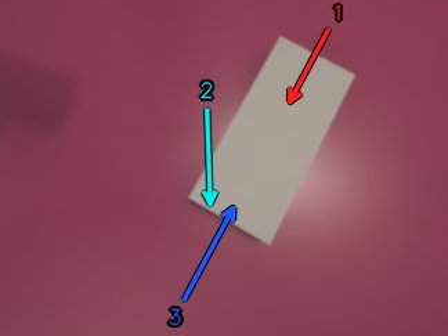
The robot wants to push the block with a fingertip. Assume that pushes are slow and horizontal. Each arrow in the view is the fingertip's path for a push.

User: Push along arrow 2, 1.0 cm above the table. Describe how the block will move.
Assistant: It slides, and turns counterclockwise by about 10° (seen from above).
